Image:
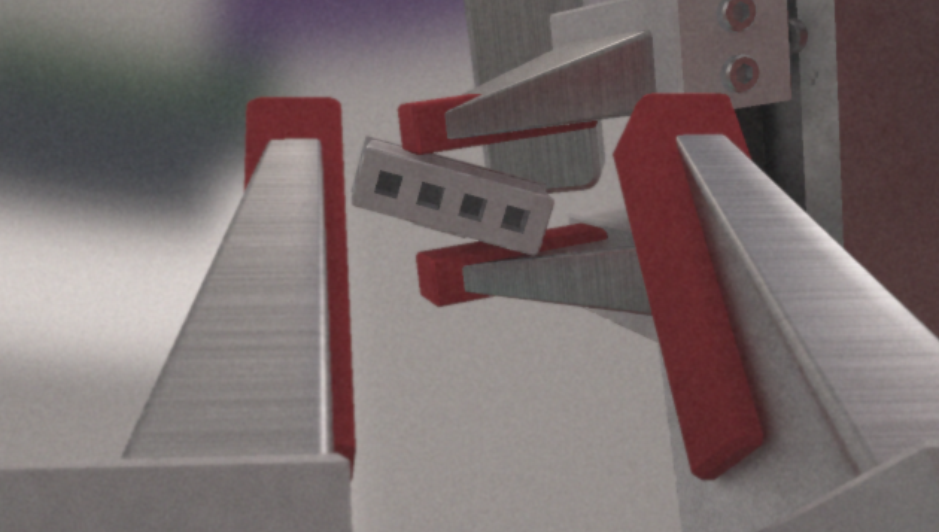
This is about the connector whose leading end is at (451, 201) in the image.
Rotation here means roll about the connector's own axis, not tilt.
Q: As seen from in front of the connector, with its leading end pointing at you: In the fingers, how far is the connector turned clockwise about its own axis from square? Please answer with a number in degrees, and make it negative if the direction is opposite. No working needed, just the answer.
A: 23
